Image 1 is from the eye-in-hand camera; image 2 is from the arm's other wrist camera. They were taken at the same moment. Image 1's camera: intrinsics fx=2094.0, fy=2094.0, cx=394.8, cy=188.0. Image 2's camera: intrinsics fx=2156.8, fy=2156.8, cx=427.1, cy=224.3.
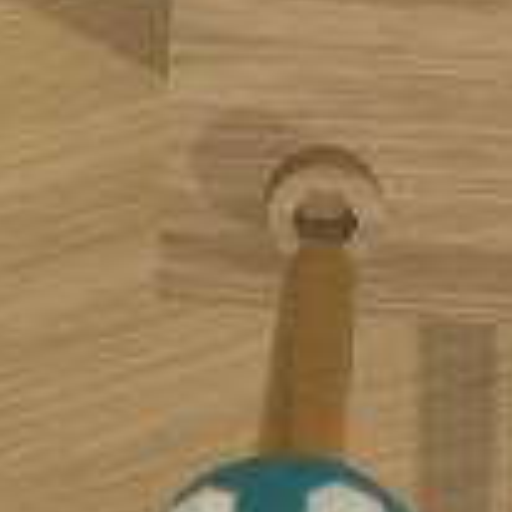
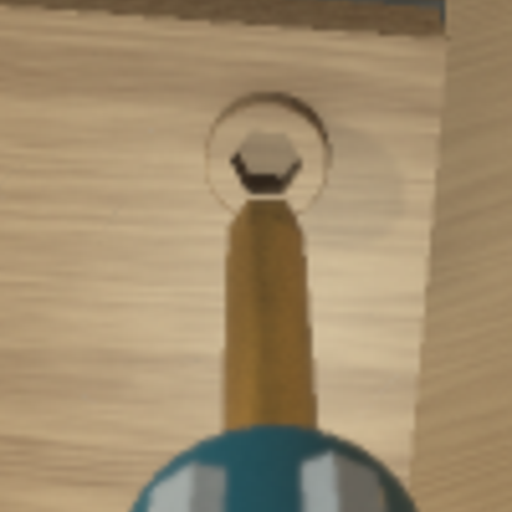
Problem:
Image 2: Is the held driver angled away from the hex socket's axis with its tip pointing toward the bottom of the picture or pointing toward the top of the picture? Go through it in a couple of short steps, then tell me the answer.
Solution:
Tip at (265, 229)
50 mm back along its center line: (269, 399)
If it were straight, that would be at (250, 362)
The difference has a component of 37.8 px toward the bottom of the picture
At about 9.79 px/mm, that's 37.8 / 9.79 = 3.9 mm
Its tail end leans asin(3.9 / 50) = 4° that way, so its tip points toward the top of the picture
Answer: Up
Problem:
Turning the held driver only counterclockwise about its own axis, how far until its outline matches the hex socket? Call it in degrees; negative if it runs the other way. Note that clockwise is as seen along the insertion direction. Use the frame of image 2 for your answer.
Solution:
0
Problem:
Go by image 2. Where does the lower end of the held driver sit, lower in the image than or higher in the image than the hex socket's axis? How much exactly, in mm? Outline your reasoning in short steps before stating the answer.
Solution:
Tip at (265, 229), hex socket at (266, 163)
Gap along the axis ≈ 22.6 mm
Pushed straight in, it lands at (270, 184)
Its miss has a component of 21.1 px toward the bottom of the picture
Scale that way ≈ 7.55 px/mm
Offset = 21.1 / 7.55 = 2.8 mm
Answer: Lower, 2.8 mm
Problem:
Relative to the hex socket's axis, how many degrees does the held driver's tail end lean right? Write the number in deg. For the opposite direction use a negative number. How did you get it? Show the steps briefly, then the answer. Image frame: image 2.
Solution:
Tip at (265, 229)
50 mm back along its center line: (269, 399)
If it were straight, that would be at (250, 362)
The difference has a component of 18.2 px right
At about 10.34 px/mm, that's 18.2 / 10.34 = 1.8 mm
Its tail end leans asin(1.8 / 50) = 2° that way, so its tip points left
Answer: 2
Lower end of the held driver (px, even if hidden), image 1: (321, 269)
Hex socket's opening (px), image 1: (324, 221)
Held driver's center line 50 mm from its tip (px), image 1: (303, 430)
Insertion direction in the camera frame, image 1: [-0.03, -0.36, 0.93]
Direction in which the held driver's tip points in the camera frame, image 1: [0.00, -0.29, 0.96]
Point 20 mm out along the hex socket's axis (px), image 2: (261, 201)
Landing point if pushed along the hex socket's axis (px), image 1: (320, 201)
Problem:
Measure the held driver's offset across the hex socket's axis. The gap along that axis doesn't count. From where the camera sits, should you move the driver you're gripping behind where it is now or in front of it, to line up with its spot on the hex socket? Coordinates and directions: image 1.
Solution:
Behind
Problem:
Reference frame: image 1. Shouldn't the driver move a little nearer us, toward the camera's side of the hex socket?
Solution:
No
